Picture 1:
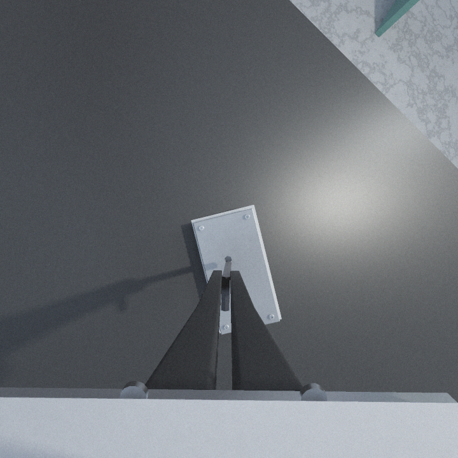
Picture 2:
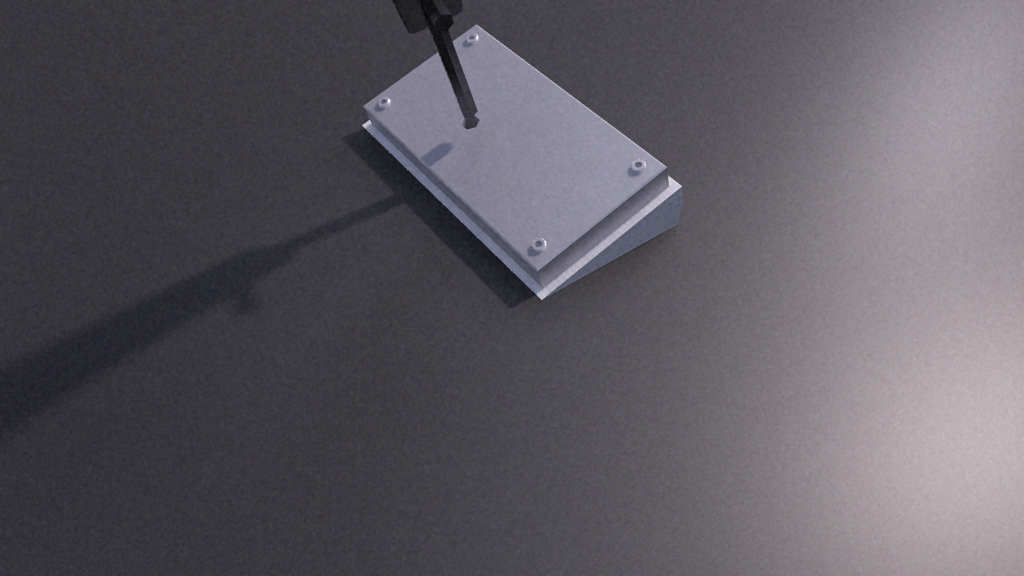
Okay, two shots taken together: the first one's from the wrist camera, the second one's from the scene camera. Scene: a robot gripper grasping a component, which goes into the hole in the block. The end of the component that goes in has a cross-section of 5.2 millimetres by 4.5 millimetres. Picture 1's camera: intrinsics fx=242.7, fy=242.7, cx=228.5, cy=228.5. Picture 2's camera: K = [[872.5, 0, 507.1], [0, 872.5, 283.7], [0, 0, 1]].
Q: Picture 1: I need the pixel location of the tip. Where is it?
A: [228, 264]

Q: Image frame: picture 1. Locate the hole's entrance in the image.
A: [228, 259]

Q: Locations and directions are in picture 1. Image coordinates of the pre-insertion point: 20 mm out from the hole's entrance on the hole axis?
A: [227, 264]

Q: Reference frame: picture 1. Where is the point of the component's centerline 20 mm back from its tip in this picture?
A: [227, 269]

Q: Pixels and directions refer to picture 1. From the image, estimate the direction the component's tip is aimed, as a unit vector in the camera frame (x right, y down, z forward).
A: [0.03, -0.05, 1.00]

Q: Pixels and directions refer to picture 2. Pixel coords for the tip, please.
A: [469, 112]

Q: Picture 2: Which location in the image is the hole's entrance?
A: [470, 122]

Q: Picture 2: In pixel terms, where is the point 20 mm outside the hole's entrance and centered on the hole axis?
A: [452, 75]

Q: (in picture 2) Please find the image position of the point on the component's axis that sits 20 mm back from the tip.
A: [451, 63]

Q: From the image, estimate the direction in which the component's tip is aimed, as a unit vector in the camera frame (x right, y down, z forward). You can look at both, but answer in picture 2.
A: [0.22, 0.52, 0.83]

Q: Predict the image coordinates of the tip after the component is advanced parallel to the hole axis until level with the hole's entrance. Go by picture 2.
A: [475, 126]

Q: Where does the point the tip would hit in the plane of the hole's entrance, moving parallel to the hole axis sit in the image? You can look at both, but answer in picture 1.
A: [228, 262]

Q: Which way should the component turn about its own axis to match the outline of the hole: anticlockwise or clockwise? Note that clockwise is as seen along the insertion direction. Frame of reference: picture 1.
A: anticlockwise

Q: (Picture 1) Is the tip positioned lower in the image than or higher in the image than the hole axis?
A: lower

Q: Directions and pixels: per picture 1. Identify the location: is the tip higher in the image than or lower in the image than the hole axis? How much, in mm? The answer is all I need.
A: 2.4 mm lower

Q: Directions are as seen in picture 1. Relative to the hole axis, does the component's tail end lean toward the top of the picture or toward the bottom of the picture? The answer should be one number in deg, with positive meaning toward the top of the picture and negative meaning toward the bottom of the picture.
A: 0

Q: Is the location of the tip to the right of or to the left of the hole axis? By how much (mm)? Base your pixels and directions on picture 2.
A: 0.8 mm right

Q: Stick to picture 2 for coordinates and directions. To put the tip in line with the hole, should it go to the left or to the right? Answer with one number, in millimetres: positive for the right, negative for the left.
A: -0.8
